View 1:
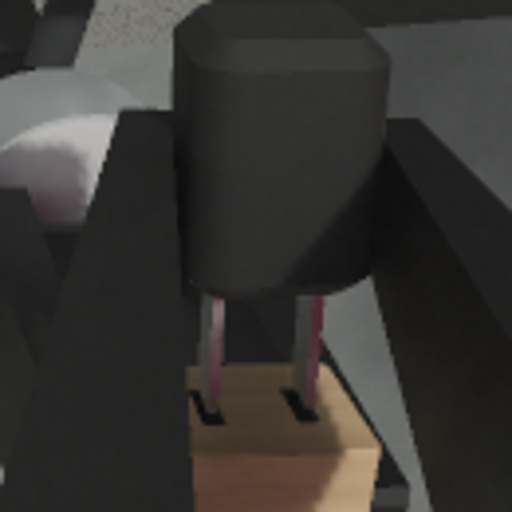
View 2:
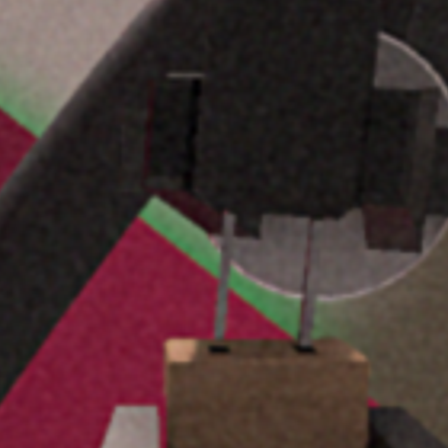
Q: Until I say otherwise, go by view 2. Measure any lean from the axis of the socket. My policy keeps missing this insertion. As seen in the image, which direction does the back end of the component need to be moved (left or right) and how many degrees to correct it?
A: Left, 5 degrees
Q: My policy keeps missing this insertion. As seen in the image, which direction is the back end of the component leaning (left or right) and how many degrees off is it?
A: Right, 5 degrees
